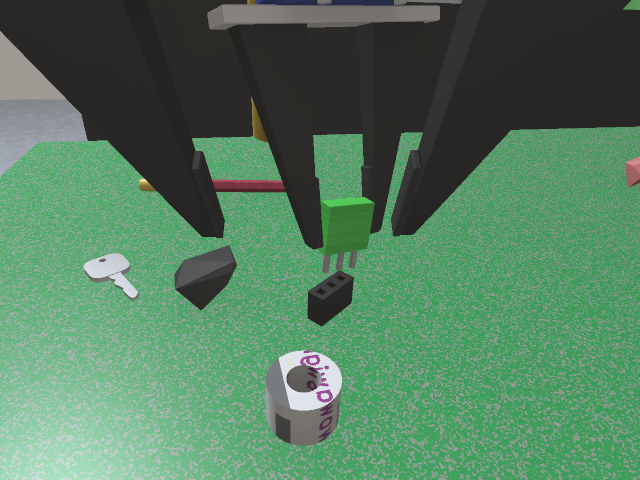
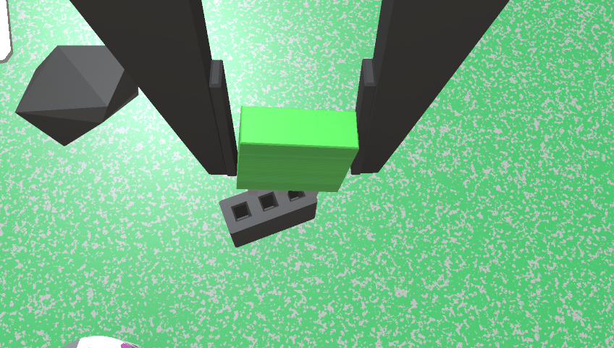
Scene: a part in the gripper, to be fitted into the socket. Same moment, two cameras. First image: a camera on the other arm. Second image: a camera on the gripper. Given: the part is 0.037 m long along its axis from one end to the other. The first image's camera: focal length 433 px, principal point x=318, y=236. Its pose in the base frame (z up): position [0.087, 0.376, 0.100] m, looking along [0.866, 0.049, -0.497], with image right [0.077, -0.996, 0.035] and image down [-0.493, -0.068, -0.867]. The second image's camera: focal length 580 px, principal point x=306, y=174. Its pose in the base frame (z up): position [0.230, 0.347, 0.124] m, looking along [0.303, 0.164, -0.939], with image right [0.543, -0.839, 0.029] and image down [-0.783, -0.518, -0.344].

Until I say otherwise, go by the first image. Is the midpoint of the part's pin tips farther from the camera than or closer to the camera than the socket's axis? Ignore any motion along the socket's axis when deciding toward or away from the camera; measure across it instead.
farther

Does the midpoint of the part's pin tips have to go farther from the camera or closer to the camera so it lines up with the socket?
closer

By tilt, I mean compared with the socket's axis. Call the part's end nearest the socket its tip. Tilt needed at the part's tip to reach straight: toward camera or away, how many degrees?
Away, 7°

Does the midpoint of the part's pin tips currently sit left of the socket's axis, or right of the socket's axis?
right

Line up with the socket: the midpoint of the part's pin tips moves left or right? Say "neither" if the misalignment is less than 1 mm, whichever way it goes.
left

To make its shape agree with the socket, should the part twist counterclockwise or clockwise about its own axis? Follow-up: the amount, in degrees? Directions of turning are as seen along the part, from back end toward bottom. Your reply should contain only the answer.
21° counterclockwise

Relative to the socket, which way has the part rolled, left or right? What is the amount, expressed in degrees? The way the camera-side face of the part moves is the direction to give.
21° left
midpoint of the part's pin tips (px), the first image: x=338, y=269
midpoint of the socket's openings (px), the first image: x=331, y=284
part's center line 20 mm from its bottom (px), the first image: x=343, y=233
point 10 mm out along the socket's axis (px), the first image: x=332, y=268
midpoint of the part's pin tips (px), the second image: x=282, y=192
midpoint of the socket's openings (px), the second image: x=268, y=201
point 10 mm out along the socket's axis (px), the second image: x=267, y=190
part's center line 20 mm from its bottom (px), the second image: x=291, y=160
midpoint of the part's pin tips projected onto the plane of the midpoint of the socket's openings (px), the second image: x=282, y=200
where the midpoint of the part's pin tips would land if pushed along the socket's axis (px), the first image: x=337, y=281
